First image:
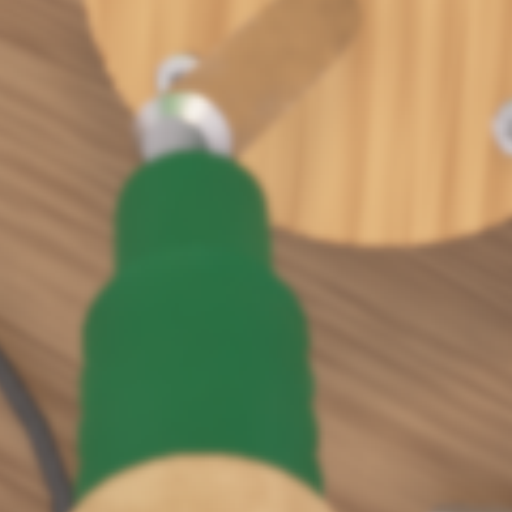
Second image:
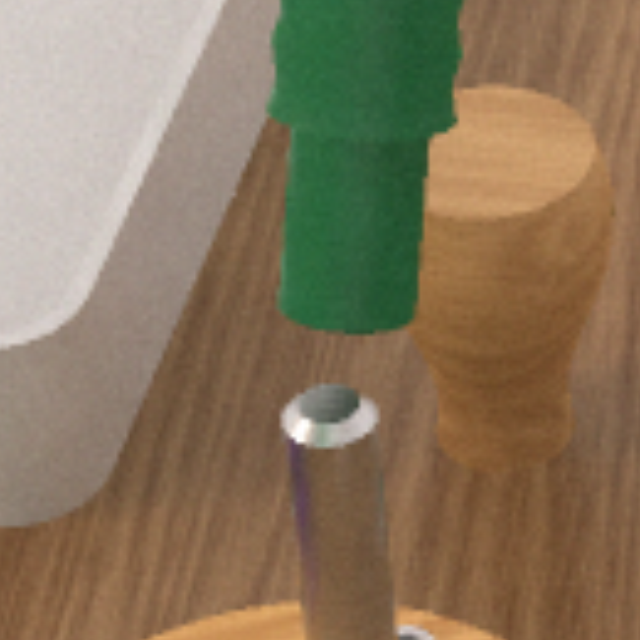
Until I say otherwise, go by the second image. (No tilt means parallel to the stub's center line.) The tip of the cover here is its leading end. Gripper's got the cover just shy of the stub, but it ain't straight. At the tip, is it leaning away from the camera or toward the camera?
Toward
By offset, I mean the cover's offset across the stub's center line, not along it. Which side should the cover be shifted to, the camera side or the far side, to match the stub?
The camera side, 4 mm.
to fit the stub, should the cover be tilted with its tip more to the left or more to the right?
right
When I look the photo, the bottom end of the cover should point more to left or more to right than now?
right
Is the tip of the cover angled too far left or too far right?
Too far left
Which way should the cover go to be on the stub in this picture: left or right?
left
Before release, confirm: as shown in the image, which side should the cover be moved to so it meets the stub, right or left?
Left
